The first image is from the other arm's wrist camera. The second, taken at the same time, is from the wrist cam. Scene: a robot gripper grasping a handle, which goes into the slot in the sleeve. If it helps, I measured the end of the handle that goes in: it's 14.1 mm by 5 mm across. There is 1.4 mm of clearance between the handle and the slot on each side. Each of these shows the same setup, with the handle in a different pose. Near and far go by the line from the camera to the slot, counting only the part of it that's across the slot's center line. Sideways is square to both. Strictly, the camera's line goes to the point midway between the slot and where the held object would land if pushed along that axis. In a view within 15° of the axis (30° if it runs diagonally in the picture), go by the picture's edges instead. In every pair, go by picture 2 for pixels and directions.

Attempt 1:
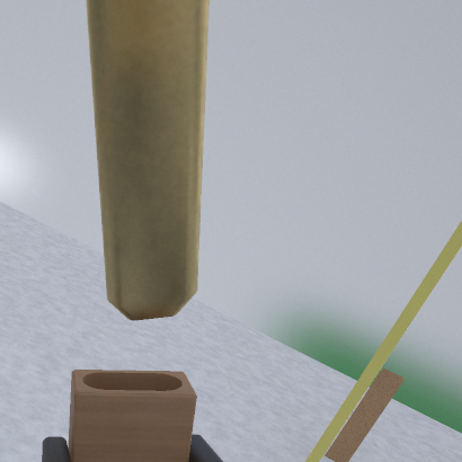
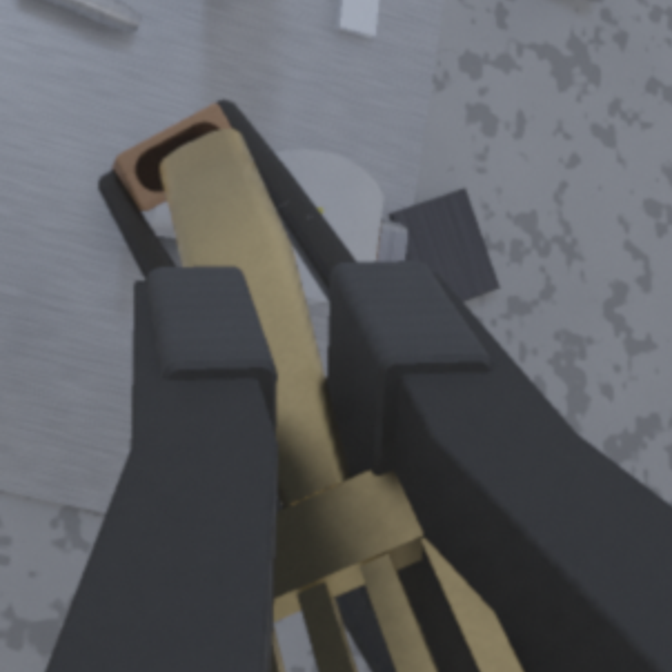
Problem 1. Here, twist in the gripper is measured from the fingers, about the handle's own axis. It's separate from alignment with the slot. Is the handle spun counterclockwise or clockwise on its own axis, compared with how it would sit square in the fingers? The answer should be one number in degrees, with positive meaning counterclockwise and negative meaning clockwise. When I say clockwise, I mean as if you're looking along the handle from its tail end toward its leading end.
26

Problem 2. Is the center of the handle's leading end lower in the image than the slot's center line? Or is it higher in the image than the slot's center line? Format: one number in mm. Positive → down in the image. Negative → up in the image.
-0.9

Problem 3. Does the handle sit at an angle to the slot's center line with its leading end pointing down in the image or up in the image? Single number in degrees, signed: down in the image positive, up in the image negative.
-22

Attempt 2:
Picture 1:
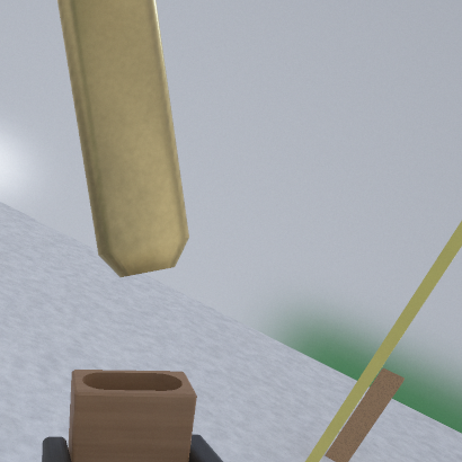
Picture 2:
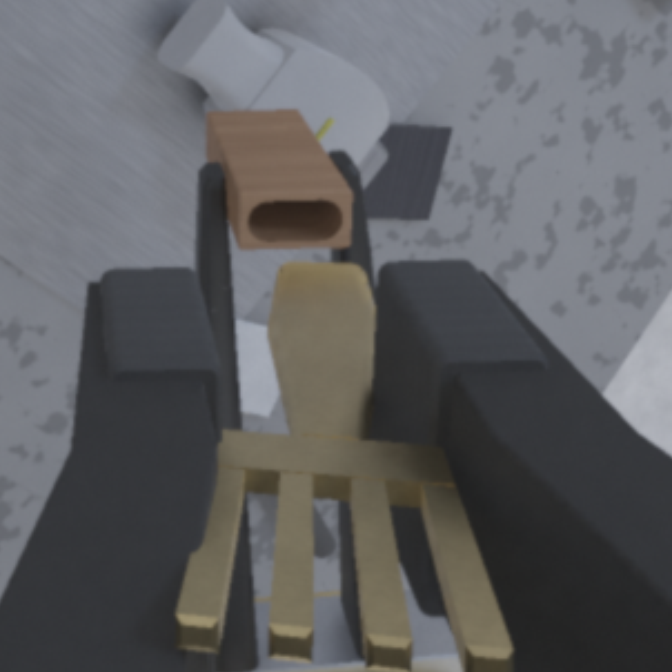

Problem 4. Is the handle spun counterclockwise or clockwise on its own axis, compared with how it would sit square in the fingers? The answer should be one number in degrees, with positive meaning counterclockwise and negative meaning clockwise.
-3

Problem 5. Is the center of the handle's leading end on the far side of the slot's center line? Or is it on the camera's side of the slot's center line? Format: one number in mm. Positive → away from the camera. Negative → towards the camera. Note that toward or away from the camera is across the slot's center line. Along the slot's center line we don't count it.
1.7

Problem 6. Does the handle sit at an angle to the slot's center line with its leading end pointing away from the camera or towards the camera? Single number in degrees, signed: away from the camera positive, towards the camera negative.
19

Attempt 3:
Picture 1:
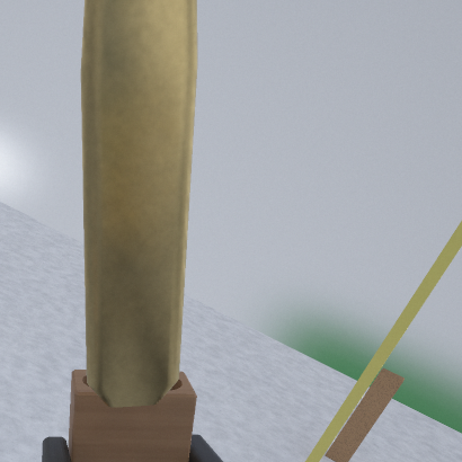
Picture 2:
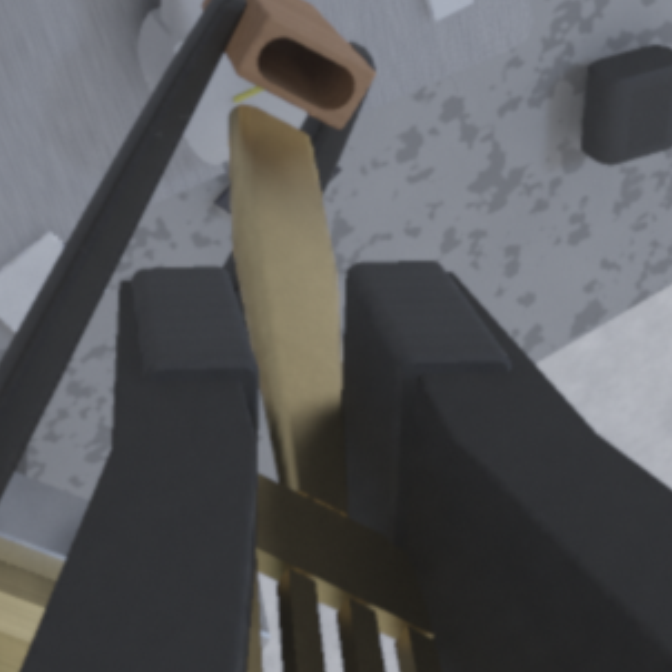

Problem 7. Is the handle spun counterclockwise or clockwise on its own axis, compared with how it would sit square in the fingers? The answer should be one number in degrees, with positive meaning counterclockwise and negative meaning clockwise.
-28

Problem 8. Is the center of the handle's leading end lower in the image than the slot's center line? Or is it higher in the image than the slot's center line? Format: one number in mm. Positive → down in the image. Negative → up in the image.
7.9

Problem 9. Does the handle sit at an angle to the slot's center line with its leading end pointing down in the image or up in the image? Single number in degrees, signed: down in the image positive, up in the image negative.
-3

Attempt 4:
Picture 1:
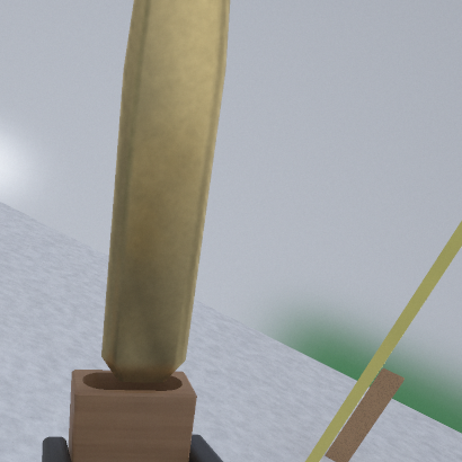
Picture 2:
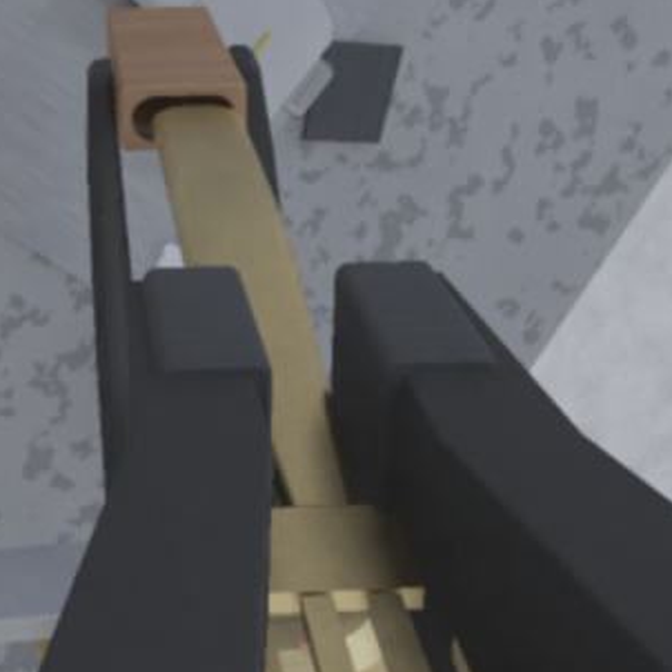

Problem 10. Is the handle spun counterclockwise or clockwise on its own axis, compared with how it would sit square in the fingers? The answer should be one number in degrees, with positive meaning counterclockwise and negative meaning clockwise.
0

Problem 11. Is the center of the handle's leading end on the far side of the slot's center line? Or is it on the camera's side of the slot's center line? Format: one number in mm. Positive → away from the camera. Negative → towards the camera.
-0.2

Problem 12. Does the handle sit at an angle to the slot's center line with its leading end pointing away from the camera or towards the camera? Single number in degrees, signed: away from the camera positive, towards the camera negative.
-2

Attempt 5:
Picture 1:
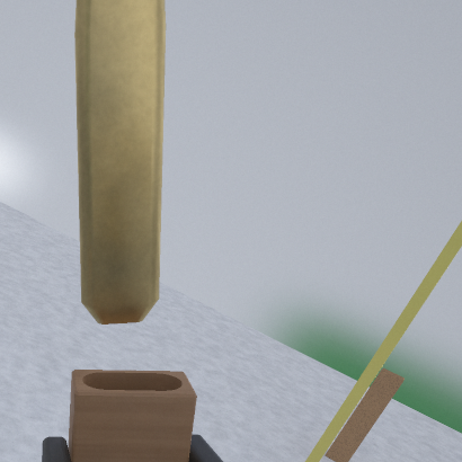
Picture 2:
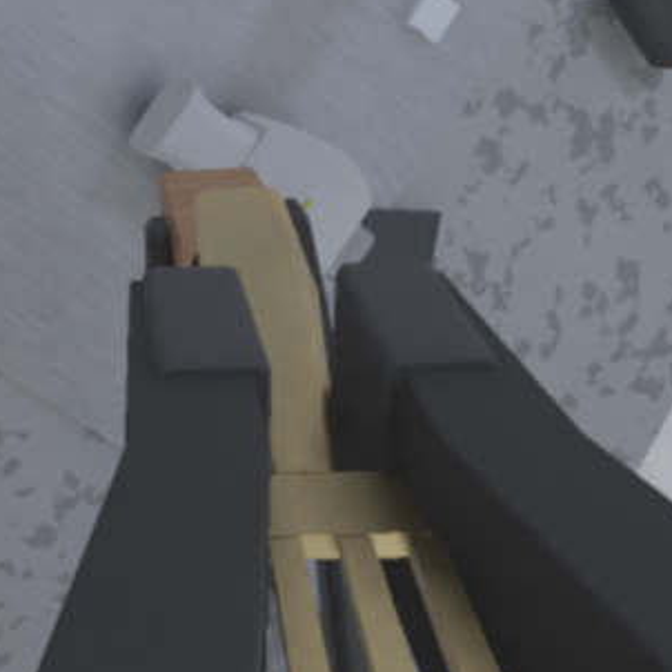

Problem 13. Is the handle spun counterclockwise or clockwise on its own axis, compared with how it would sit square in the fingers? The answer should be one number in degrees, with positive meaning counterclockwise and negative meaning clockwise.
3

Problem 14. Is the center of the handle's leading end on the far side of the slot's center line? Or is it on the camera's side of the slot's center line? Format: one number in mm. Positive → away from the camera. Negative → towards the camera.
-13.1
